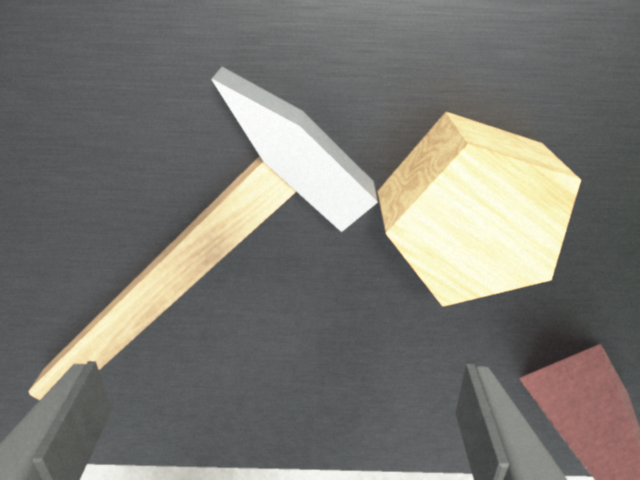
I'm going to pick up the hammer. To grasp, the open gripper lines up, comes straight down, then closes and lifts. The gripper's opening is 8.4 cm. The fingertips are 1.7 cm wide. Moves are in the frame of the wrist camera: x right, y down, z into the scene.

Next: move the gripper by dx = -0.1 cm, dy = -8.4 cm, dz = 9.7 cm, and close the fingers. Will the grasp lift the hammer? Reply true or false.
true

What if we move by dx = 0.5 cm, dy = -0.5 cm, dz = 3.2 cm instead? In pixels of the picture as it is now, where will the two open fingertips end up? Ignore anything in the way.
(169, 338) and (446, 340)

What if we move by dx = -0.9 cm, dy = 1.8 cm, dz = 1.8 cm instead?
(99, 430) and (406, 433)

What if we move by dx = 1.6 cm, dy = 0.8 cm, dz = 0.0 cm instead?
(173, 419) and (528, 423)

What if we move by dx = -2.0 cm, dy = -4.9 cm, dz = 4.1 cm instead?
(101, 194) and (361, 196)

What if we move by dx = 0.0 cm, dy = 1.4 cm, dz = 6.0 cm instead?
(178, 374) and (411, 376)

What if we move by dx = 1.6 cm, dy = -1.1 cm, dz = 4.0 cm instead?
(210, 313) and (474, 315)

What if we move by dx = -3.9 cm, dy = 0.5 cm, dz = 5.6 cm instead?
(64, 350) and (301, 352)
